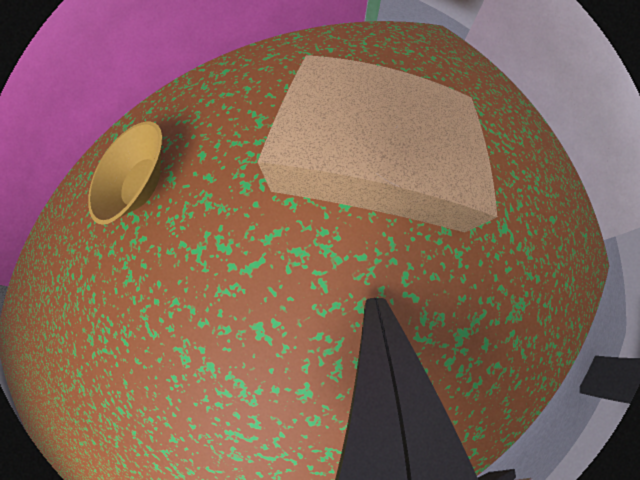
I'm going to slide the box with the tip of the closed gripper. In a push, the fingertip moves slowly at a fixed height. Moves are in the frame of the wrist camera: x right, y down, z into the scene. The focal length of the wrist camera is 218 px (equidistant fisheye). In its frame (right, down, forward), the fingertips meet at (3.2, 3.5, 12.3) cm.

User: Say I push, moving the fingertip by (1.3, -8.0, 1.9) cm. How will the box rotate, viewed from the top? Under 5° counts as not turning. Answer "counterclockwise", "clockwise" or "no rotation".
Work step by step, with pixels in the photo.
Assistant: The push goes from (374, 300) to (385, 174).
In the photo, it goes mostly up.
The center of mass is at (388, 129). Projected to the push's height, it's at (384, 139).
The push's line passes through the center of mass.
Pushing up, through the center of mass, slides it with almost no turn.
Answer: no rotation

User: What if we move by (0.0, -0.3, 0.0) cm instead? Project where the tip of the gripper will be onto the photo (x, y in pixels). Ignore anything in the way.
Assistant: (374, 294)

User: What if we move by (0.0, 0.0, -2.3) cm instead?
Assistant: (385, 313)
